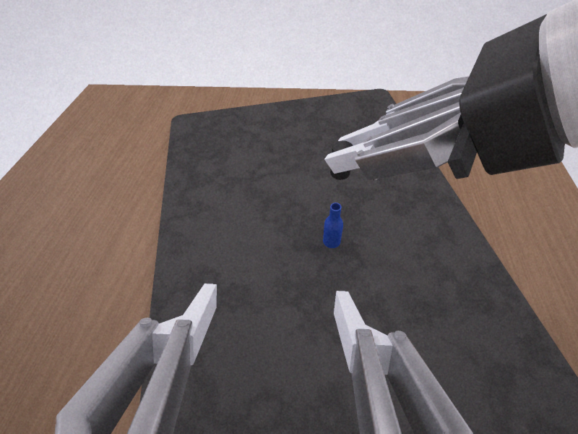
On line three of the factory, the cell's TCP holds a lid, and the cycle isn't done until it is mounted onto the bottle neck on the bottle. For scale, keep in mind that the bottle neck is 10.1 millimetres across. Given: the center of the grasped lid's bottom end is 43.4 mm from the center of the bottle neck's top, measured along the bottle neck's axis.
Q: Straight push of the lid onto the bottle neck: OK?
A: Yes. It's lined up and straight, so guide it straight on.

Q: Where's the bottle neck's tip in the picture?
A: (335, 206)

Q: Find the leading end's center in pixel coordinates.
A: (340, 172)

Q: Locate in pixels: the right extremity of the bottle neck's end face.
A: (341, 207)

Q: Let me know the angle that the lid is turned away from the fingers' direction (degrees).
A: 51

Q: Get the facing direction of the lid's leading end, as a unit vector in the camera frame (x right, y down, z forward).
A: [0.05, 0.61, 0.79]

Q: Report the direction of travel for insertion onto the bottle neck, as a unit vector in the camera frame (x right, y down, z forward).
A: [0.04, 0.61, 0.79]

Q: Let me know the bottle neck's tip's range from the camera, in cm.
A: 29.4 cm

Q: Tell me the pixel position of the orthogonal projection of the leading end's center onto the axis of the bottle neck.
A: (339, 172)

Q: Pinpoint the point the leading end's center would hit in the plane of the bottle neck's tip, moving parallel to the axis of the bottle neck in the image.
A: (336, 206)

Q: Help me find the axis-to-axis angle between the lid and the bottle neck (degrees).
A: 0
